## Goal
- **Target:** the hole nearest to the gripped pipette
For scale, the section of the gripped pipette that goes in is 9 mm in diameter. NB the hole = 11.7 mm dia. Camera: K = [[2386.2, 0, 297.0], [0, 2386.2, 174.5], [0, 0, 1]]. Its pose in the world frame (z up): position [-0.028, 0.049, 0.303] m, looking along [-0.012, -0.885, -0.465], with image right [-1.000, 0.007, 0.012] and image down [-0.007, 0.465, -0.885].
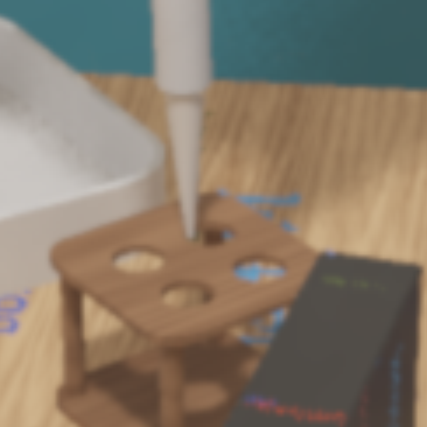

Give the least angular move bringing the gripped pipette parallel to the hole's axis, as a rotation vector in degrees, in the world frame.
[0, -2, 0]
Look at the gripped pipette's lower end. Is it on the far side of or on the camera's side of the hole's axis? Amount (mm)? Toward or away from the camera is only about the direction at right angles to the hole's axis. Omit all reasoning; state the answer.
camera's side, 1 mm
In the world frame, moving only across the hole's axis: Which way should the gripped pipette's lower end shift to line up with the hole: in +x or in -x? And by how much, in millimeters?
-x, 4 mm
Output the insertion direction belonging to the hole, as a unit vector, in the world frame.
[0.00, 0.00, -1.00]
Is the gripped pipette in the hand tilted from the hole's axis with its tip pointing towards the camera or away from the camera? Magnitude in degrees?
0°
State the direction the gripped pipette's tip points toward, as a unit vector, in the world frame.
[-0.03, 0.01, -1.00]
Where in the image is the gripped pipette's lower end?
(190, 236)
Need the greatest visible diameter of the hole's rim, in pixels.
53 px
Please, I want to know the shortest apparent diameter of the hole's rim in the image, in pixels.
26 px
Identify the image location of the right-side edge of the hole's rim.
(235, 233)
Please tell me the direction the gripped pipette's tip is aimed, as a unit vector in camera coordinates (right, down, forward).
[0.02, 0.89, 0.46]
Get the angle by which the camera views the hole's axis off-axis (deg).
61°
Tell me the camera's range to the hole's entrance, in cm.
52.4 cm
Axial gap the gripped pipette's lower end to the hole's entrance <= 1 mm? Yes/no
yes
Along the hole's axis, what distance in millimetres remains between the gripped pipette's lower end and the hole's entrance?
0 mm
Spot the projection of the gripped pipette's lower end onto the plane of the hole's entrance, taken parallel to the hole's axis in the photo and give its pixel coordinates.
(190, 236)
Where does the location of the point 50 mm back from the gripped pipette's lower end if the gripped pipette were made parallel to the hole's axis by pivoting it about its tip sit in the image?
(188, 27)
